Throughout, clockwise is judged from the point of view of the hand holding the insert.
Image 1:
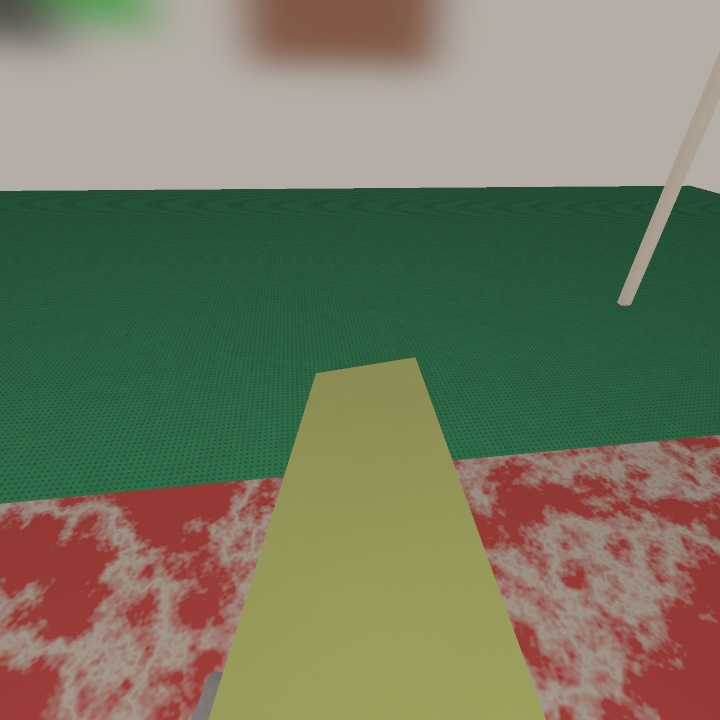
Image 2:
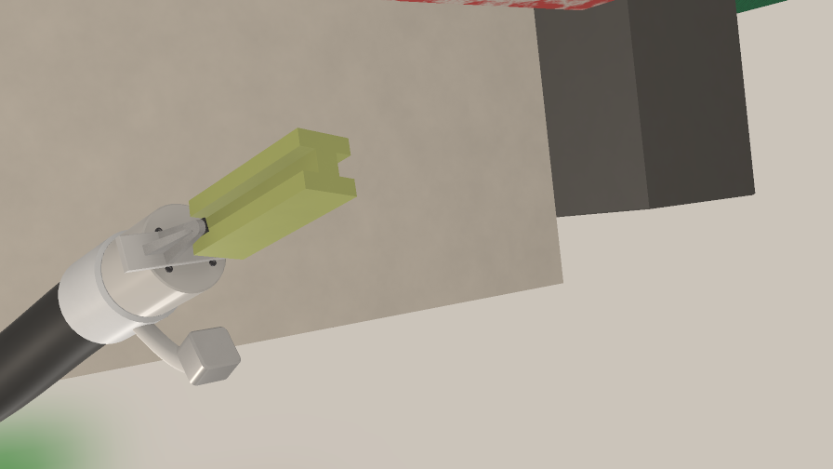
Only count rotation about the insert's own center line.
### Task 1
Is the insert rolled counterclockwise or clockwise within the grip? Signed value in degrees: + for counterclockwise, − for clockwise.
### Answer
11
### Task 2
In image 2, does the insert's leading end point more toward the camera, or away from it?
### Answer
toward
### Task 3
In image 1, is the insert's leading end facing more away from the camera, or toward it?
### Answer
away
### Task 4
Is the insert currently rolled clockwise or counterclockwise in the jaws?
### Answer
counterclockwise
